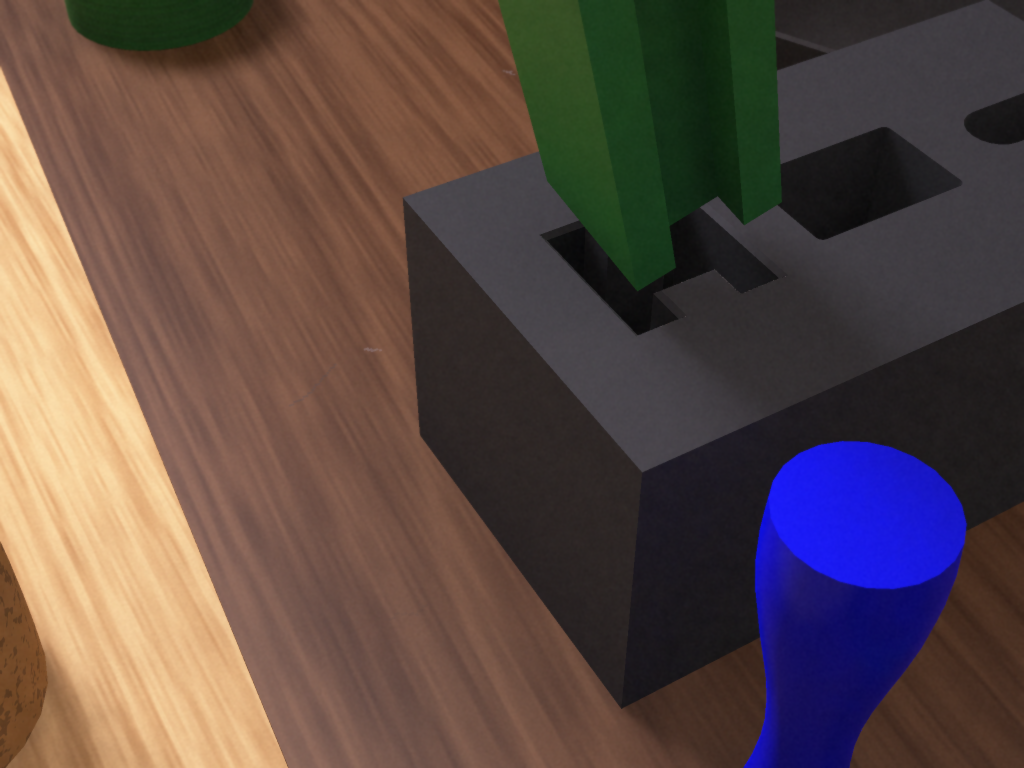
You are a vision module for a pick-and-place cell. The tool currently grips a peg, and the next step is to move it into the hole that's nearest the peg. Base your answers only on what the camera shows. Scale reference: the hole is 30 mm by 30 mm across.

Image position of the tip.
(661, 191)
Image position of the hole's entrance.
(661, 254)
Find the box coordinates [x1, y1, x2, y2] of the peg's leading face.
[556, 103, 771, 285]
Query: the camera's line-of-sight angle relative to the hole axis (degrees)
51°
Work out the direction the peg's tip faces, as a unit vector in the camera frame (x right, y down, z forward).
[0.19, 0.48, 0.86]
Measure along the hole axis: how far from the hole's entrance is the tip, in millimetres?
12.8 mm
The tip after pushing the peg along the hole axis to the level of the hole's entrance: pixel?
(656, 249)
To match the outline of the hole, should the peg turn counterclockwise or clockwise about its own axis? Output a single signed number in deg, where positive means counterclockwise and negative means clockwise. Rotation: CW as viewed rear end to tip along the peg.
1
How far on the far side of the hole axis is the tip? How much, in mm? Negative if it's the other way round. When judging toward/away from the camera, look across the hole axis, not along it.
1.5
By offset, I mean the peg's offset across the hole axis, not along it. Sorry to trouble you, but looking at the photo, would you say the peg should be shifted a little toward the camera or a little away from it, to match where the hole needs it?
toward
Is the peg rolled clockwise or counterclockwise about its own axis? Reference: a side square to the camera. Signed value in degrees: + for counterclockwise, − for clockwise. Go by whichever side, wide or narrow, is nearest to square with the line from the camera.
26
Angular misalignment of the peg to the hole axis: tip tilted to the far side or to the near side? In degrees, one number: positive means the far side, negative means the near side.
18
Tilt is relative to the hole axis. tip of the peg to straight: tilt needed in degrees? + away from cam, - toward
-18°
